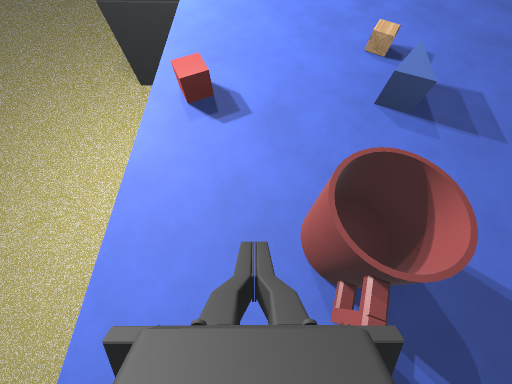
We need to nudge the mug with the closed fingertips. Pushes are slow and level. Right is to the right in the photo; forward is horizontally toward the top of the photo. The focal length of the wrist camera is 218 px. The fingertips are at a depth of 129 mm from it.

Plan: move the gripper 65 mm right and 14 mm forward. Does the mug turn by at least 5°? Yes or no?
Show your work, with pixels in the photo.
The push goes from (254, 252) to (358, 230).
In the photo, it goes mostly right.
The center of mass is at (361, 236). Projected to the push's height, it's at (380, 225).
The push's line passes through the center of mass.
Pushing right, through the center of mass, slides it with almost no turn.
Answer: No

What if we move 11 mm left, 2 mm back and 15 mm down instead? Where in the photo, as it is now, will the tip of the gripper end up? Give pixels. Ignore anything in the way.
(237, 260)

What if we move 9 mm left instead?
(238, 252)
